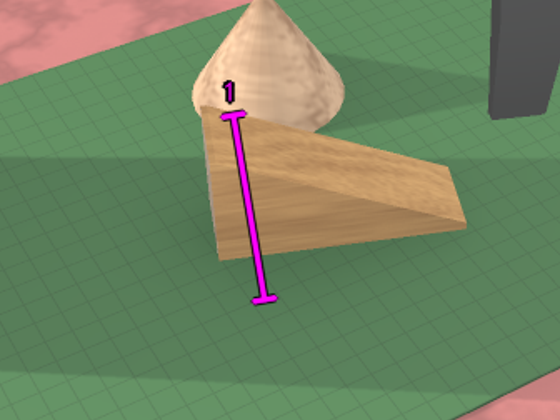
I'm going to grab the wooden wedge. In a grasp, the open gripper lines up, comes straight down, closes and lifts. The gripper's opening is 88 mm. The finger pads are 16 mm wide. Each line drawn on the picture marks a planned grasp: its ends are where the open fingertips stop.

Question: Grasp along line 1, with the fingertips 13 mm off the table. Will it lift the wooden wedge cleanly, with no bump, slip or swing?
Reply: Yes
